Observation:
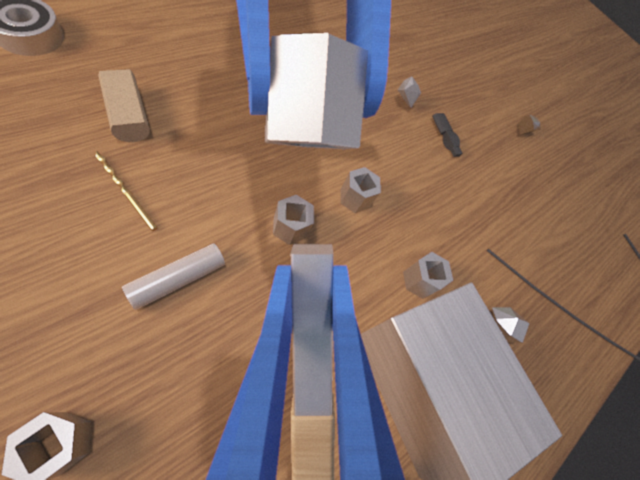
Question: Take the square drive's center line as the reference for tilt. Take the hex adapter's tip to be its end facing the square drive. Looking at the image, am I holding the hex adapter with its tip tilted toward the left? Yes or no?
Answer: Yes
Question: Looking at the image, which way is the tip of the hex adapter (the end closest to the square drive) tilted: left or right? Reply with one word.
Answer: left
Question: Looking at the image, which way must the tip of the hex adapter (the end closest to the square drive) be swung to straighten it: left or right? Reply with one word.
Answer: right
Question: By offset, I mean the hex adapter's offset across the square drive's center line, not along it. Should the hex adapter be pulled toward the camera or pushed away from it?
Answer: pushed
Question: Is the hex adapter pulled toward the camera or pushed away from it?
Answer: pulled
